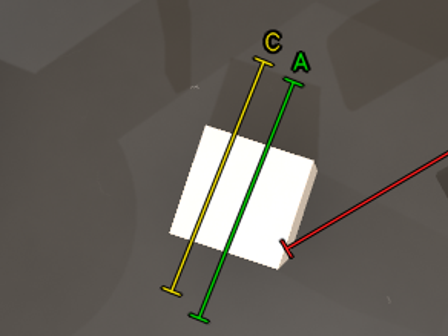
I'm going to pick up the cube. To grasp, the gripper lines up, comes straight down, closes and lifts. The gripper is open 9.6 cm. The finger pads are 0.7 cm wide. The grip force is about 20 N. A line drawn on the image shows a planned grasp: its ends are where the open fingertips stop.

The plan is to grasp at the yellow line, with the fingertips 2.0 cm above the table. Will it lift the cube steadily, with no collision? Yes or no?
Yes
